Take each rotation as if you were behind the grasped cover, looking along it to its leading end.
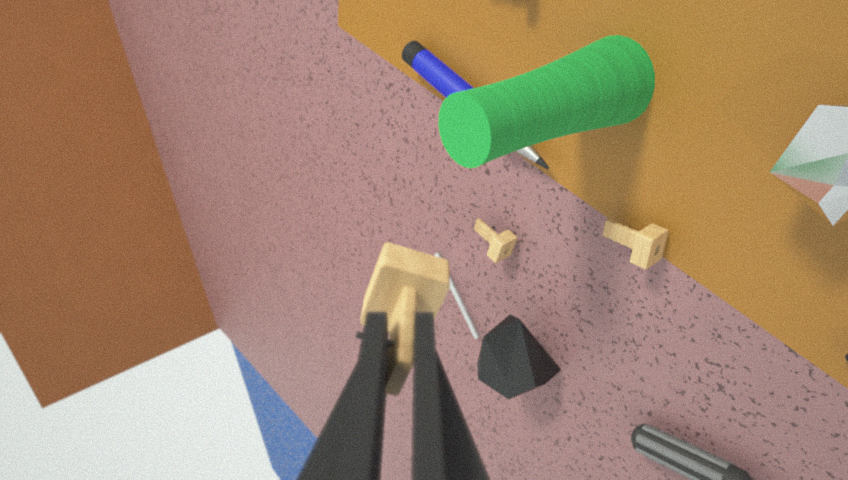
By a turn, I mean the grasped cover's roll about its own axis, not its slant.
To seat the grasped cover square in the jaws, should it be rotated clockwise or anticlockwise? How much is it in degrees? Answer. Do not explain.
anticlockwise, 19°
